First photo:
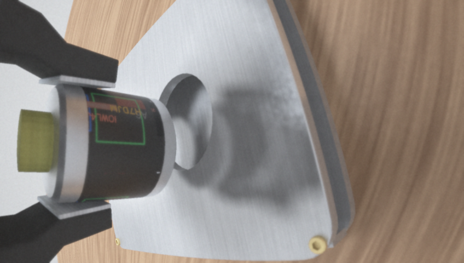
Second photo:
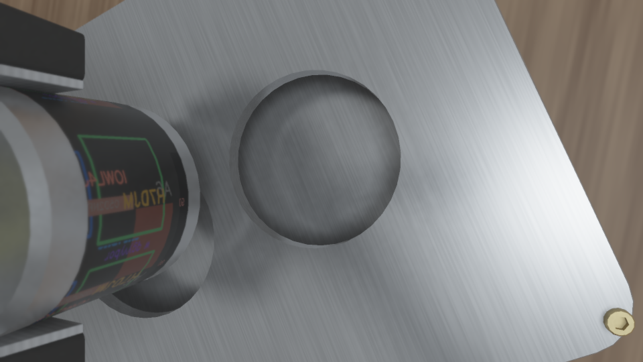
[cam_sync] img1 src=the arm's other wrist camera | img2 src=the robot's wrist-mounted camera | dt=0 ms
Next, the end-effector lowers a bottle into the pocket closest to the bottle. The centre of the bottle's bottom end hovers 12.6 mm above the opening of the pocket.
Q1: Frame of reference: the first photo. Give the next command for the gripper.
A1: Swing the bottle's back end 3° toward the bottom of the picture and 3° further from the camera, pivoting on its leading end. Shift the bottle 12.4 mm toward the top of the picture and 6.1 mm nearer to the camera. Then push it straight in.
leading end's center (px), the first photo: (149, 147)
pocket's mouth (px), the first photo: (179, 121)
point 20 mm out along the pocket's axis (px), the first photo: (142, 119)
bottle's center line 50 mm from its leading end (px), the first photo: (42, 141)
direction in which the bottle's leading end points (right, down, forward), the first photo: [0.64, 0.07, 0.76]
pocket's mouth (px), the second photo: (140, 236)
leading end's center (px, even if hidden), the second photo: (127, 193)
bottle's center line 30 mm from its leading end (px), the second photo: (25, 204)
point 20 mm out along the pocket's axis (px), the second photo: (90, 246)
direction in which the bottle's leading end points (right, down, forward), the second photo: [0.29, -0.05, 0.96]
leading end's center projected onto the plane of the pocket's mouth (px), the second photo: (155, 192)
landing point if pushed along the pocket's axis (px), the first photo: (171, 147)

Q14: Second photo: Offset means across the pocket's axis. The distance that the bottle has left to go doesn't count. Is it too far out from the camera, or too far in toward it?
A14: Too far in toward the camera, 6.4 mm.
